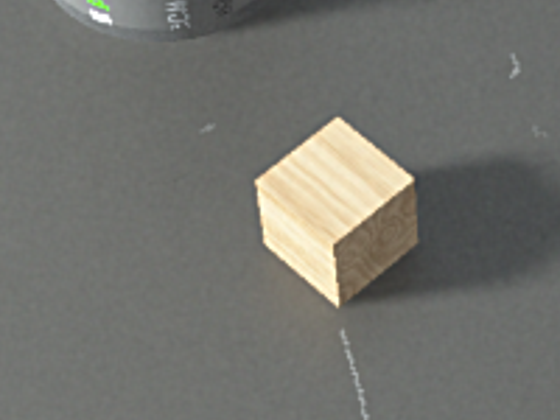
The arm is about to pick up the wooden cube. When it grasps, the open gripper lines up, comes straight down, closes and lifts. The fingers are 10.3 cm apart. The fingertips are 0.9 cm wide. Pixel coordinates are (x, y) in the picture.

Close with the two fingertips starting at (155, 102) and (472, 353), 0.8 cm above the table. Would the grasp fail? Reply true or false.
false
